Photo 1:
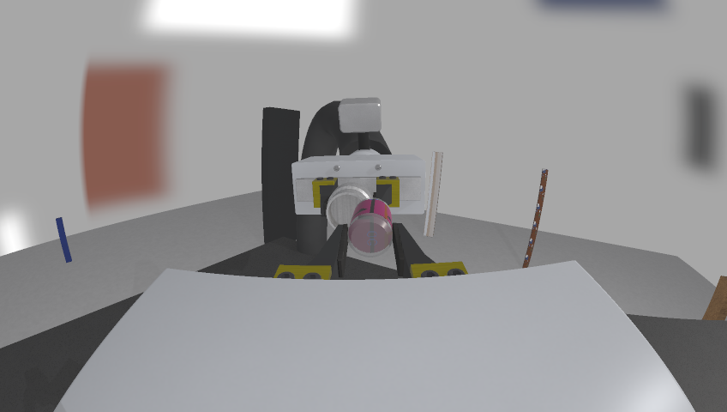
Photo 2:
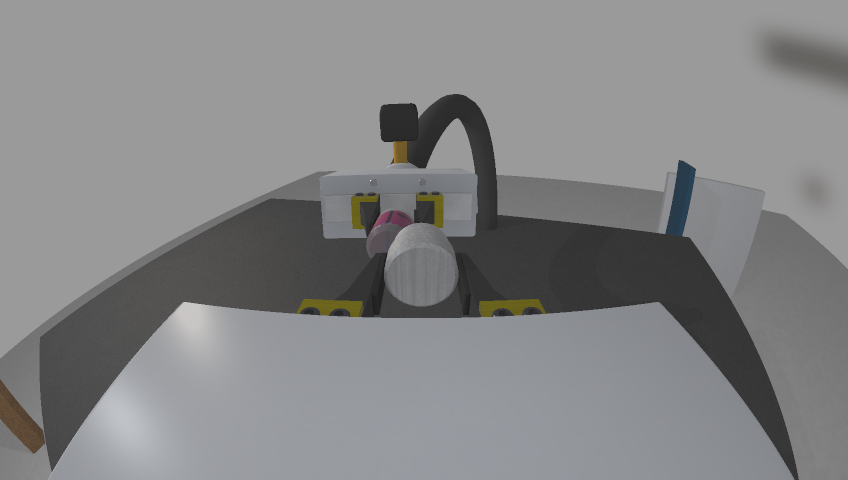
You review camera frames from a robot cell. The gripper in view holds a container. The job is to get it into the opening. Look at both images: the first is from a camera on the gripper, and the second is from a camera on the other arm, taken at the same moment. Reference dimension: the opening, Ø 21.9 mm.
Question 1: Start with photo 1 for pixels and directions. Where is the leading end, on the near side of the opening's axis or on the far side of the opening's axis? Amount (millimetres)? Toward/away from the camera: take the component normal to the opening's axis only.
near side, 3.3 mm
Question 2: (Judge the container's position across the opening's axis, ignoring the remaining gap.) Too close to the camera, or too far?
Too close.
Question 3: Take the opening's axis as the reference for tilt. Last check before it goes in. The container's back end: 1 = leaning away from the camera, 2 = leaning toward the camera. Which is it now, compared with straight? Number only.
1
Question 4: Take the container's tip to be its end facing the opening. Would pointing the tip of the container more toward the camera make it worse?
Yes
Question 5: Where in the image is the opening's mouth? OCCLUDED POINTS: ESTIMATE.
[347, 213]
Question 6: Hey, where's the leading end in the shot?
[372, 214]
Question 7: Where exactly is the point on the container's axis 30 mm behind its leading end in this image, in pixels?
[369, 237]
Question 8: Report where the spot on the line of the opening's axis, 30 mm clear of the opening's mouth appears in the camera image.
[339, 233]
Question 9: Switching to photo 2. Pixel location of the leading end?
[388, 248]
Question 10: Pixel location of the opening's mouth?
[421, 249]
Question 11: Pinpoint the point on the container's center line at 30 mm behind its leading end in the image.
[395, 226]
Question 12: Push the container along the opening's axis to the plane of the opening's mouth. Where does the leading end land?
[388, 249]
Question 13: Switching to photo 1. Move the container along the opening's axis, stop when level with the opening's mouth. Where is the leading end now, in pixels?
[372, 213]
